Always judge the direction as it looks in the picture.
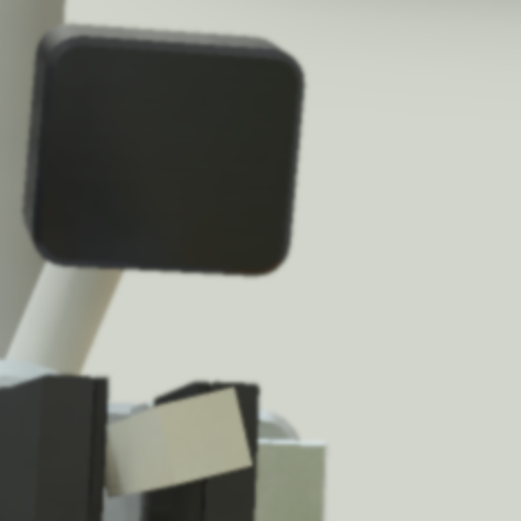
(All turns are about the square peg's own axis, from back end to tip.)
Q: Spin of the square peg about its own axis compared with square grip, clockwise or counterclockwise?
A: counterclockwise
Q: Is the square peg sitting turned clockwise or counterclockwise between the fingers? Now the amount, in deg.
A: counterclockwise, 16°
